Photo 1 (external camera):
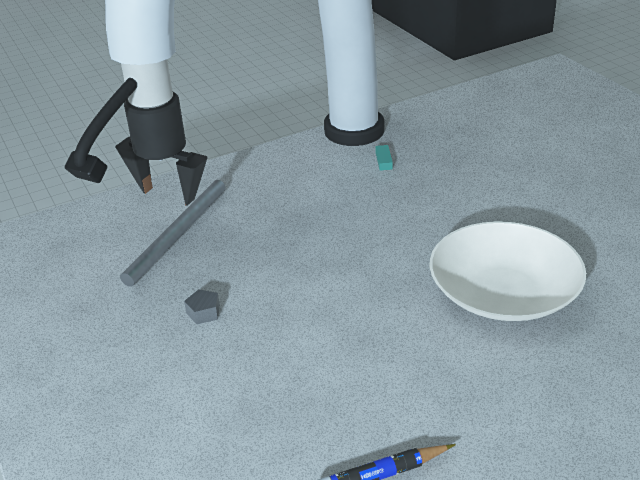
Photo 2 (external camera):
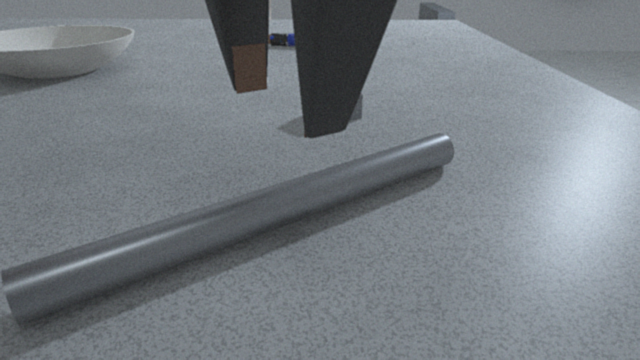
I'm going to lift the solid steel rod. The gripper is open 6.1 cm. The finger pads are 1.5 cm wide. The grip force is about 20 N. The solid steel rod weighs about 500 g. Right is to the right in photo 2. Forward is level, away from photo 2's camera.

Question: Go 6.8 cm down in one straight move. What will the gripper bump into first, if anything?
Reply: The table
